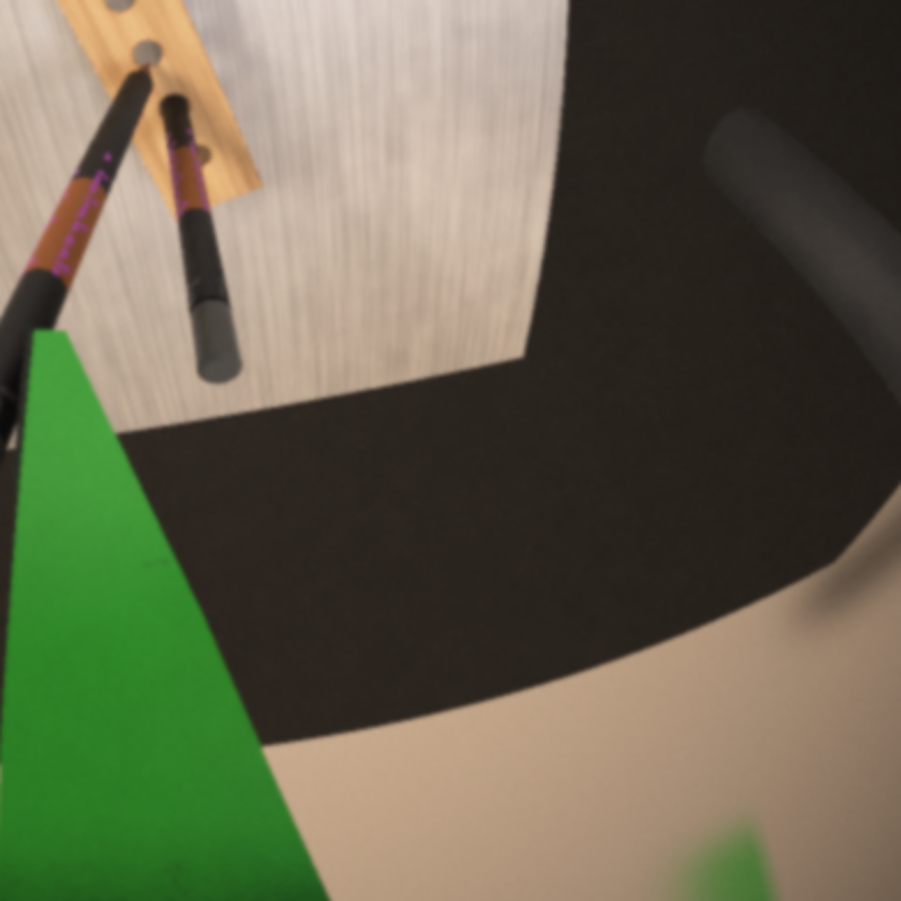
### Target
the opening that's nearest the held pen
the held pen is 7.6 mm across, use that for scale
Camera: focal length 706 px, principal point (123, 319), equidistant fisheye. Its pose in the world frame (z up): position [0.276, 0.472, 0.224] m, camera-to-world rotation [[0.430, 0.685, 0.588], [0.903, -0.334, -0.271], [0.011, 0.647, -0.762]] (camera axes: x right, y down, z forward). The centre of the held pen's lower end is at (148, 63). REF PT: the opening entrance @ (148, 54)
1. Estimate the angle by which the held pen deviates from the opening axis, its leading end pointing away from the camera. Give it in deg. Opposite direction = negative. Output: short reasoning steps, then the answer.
Leading end at (148, 63)
50 mm back along its center line: (112, 138)
If it were straight, that would be at (158, 143)
The difference has a component of 8.5 px closer to the camera
At about 4.26 px/mm, that's 8.5 / 4.26 = 2.0 mm
Its back end leans asin(2.0 / 50) = 2° that way, so its leading end points farther from the camera
Answer: 2
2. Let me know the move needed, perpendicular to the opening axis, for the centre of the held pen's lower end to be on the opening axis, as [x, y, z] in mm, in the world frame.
[-2.0, 0.9, 0.0]
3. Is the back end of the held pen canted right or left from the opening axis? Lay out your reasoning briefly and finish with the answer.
Leading end at (148, 63)
50 mm back along its center line: (112, 138)
If it were straight, that would be at (158, 143)
The difference has a component of 45.1 px left
At about 4.78 px/mm, that's 45.1 / 4.78 = 9.4 mm
Its back end leans asin(9.4 / 50) = 11° that way, so its leading end points right
Answer: left
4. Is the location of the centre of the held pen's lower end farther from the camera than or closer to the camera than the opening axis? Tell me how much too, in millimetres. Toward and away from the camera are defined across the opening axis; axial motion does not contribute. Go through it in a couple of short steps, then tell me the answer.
Leading end at (148, 63), opening at (148, 54)
Gap along the axis ≈ 1.1 mm
Pushed straight in, it lands at (148, 62)
Its miss has a component of 7.5 px farther from the camera
Scale that way ≈ 3.4 px/mm
Offset = 7.5 / 3.4 = 2.2 mm
Answer: farther, 2.2 mm
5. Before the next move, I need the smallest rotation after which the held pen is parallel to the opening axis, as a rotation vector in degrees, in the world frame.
[-10, 5, 0]
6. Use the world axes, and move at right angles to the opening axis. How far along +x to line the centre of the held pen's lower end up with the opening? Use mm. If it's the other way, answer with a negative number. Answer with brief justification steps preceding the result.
Move right ≈ 0.2 mm, along [0.30, 0.95, 0.00]
Move farther from the camera ≈ -2.2 mm, along [0.95, -0.30, 0.00]
x: 0.2 × 0.3 + -2.2 × 0.95 = -2.0 mm
Answer: -2.0
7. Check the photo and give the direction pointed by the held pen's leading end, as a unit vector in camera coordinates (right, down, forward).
[0.18, -0.63, 0.76]
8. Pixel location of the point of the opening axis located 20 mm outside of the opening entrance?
(151, 80)
